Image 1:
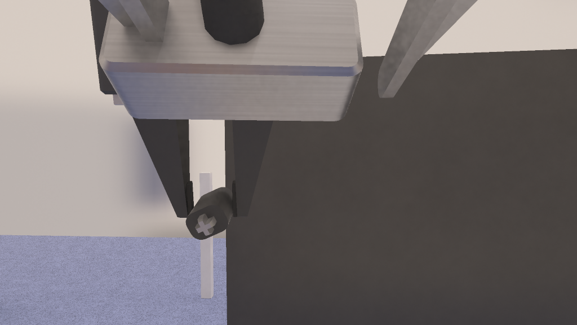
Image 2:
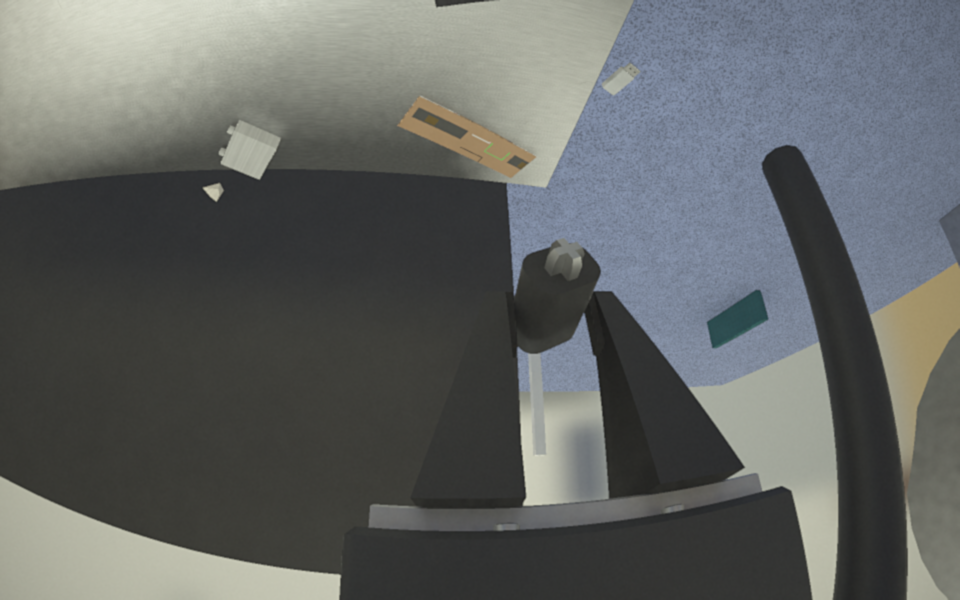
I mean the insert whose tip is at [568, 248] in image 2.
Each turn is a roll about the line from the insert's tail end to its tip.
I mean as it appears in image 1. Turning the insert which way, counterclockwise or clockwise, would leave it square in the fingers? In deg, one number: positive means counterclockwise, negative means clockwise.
-26

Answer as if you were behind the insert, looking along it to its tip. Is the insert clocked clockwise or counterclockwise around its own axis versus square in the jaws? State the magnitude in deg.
clockwise, 26 degrees

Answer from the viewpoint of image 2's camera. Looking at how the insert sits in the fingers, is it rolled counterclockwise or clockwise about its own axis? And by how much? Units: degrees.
counterclockwise, 26 degrees

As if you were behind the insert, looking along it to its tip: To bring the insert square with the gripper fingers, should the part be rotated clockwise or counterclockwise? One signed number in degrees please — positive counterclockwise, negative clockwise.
26
